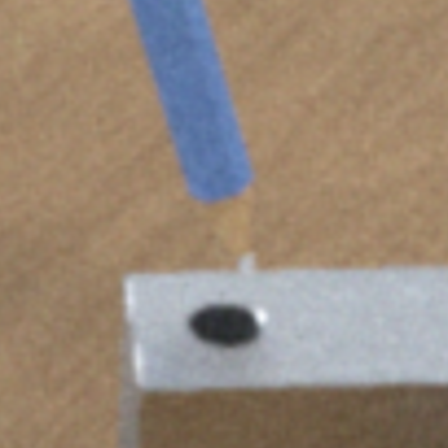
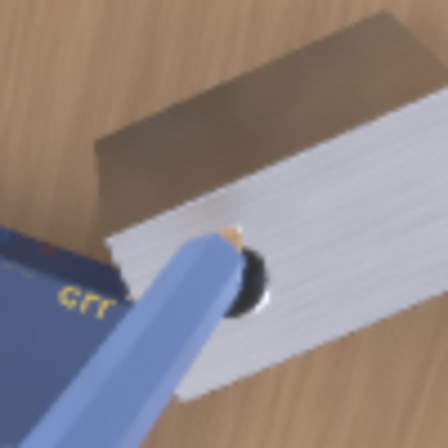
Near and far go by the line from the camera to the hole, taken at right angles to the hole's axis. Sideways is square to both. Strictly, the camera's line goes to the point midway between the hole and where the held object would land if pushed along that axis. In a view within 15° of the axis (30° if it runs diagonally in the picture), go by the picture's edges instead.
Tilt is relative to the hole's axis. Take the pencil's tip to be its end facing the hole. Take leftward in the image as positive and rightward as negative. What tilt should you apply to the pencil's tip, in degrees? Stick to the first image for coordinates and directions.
19°
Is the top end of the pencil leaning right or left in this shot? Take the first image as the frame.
Left.
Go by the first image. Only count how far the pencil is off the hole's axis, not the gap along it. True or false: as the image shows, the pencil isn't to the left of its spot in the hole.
True
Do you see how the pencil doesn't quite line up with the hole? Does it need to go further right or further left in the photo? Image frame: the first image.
It needs to go further left.
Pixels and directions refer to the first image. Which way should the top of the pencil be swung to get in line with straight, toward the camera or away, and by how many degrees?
Toward the camera, 5°
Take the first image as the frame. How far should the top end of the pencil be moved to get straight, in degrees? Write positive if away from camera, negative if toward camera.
-5°
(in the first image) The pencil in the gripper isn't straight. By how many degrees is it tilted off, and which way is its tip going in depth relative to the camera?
5°, tip toward the camera
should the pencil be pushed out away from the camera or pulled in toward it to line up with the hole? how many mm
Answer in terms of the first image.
pulled in toward the camera, 8.3 mm
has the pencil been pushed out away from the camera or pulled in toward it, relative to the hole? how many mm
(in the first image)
pushed out away from the camera, 8.3 mm
